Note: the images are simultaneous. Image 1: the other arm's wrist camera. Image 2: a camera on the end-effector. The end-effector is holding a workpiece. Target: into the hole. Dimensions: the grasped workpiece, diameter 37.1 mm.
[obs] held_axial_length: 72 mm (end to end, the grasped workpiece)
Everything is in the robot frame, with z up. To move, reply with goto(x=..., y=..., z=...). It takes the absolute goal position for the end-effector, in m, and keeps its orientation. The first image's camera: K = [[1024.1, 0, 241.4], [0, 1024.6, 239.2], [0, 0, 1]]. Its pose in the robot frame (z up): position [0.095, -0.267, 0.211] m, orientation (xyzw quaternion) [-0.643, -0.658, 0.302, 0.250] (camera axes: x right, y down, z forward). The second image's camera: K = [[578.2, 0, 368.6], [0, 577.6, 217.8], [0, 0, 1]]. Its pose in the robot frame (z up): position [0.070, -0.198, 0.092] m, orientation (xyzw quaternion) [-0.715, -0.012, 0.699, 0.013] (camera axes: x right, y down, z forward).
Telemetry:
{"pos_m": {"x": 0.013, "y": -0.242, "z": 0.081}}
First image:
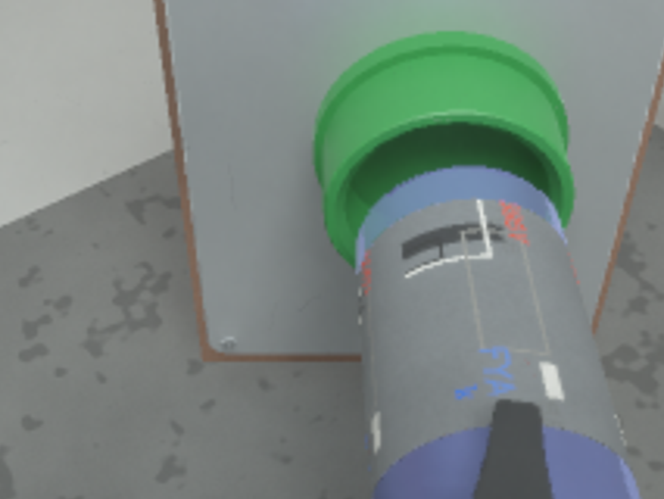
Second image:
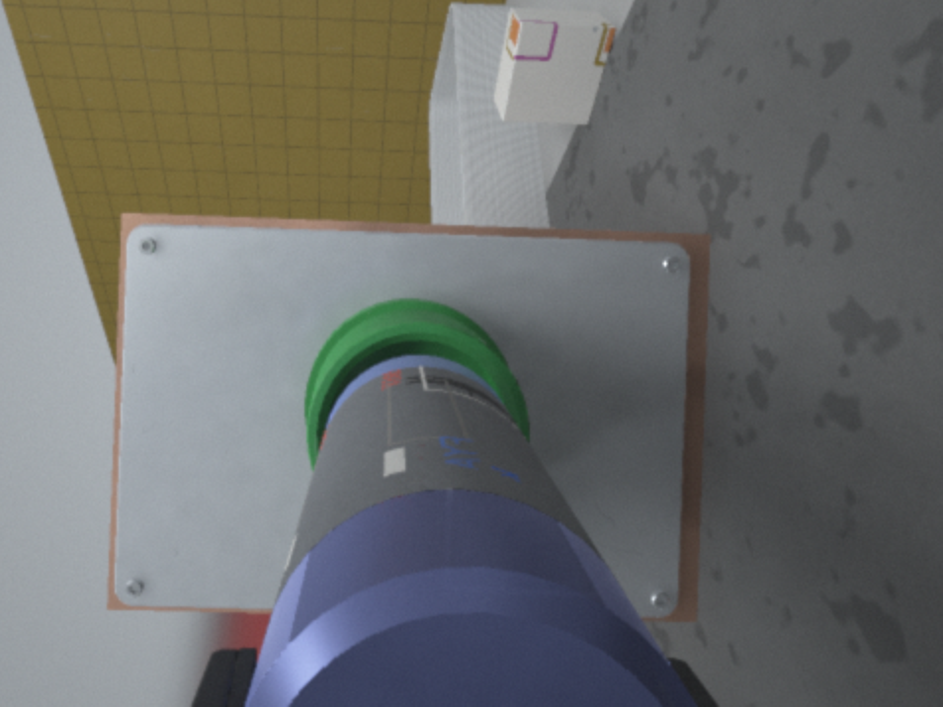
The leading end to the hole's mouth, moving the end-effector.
goto(x=0.004, y=-0.243, z=0.080)
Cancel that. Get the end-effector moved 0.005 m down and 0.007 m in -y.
goto(x=0.013, y=-0.249, z=0.076)
